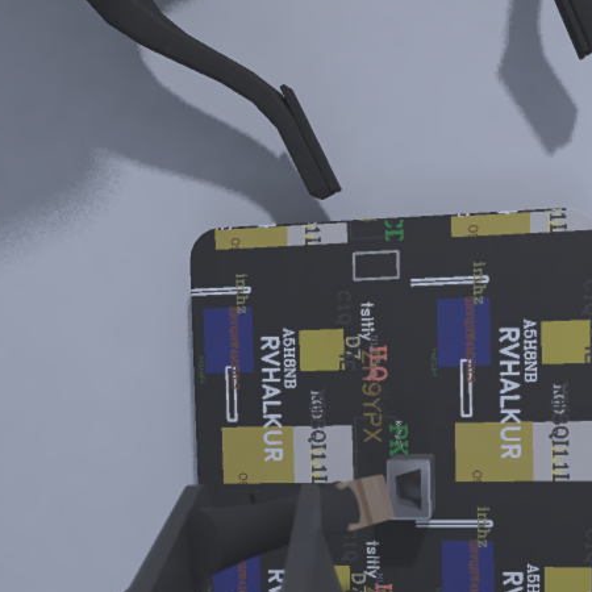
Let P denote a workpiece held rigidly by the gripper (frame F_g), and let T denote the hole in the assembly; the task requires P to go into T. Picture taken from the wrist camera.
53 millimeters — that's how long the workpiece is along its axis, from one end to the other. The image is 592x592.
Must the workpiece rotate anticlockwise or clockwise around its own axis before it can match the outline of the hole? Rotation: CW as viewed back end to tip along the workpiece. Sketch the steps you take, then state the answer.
Across its tip, its midline runs from (375, 480) to (384, 516)
Matched to the hole, that would run from (379, 480) to (380, 516)
So it's rolled about 16° anticlockwise
=> Clockwise
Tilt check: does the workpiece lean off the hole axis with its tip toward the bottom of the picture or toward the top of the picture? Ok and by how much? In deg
0°
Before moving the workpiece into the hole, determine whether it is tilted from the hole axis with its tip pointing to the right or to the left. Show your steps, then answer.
Tip at (379, 498)
50 mm back along its center line: (212, 539)
If it were straight, that would be at (331, 544)
The difference has a component of 125.0 px to the left
At about 6.84 px/mm, that's 125.0 / 6.84 = 18.3 mm
Its back end leans asin(18.3 / 50) = 21° that way, so its tip points to the right
=> Right
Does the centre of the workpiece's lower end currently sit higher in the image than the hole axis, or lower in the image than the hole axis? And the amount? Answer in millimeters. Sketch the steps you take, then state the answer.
Tip at (379, 498), hole at (408, 489)
Gap along the axis ≈ 14.2 mm
Pushed straight in, it lands at (388, 490)
Its miss has a component of 0.8 px toward the bottom of the picture
Scale that way ≈ 4.67 px/mm
Offset = 0.8 / 4.67 = 0.2 mm
=> 0.2 mm lower
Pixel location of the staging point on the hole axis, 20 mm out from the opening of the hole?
(397, 502)
